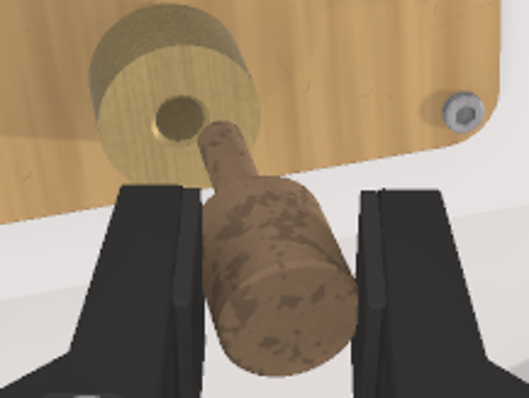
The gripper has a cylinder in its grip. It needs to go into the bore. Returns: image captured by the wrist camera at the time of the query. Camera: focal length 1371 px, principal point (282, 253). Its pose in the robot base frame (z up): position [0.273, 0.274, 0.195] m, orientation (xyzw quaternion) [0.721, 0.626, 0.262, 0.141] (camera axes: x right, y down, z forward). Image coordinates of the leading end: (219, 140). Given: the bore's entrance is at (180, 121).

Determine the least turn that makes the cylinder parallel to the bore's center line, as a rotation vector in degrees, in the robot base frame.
[2, -4, 0]
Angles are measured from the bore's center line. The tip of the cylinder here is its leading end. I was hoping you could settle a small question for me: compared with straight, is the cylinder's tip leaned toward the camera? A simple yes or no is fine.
Yes
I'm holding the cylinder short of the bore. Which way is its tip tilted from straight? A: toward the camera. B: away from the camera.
A
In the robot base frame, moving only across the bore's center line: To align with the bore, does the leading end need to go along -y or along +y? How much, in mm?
-y, 3.6 mm
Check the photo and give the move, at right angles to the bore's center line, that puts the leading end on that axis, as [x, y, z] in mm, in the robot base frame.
[0.5, -3.6, 0.0]
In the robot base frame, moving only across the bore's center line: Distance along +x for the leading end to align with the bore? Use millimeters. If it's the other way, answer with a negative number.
0.5
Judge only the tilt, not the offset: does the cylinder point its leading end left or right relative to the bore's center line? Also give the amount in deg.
left, 1°
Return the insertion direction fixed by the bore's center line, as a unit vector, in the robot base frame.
[0.00, 0.00, -1.00]
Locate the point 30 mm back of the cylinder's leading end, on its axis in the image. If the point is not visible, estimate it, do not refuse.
(283, 301)
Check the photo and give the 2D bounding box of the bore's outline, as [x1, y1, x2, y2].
[156, 99, 204, 143]
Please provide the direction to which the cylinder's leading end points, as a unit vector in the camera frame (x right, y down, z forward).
[-0.24, -0.59, 0.77]
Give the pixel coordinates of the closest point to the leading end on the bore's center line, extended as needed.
(189, 149)
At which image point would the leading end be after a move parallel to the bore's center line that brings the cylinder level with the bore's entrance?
(210, 112)
